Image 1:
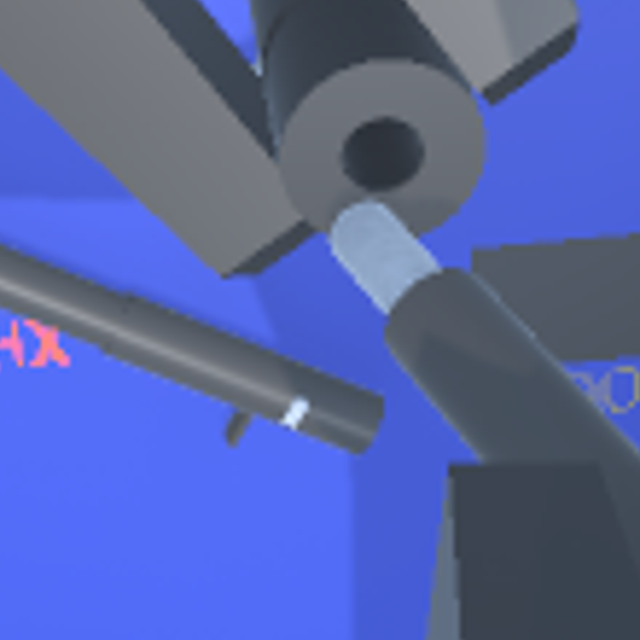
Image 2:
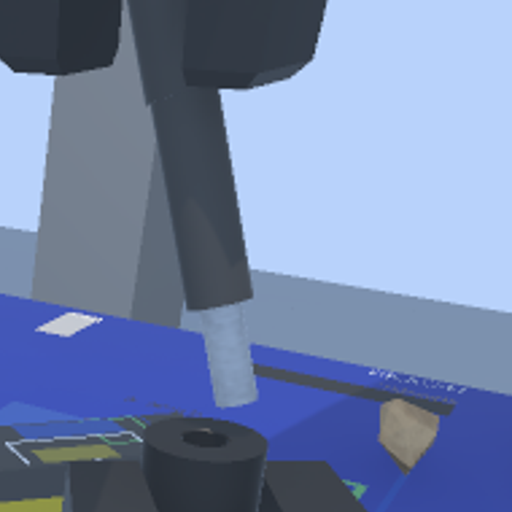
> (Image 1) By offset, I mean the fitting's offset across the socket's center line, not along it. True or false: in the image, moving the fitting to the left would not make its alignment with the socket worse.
False

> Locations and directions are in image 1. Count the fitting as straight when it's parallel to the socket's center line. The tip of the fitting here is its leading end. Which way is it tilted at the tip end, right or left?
left

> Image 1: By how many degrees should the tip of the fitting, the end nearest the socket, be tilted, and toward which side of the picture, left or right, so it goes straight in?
18° to the right

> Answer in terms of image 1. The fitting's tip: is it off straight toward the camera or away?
Toward, by 7°.

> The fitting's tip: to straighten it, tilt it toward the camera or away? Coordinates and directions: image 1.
Away, by 7°.

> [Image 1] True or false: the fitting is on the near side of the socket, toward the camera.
False

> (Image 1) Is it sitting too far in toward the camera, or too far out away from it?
Too far out away from it
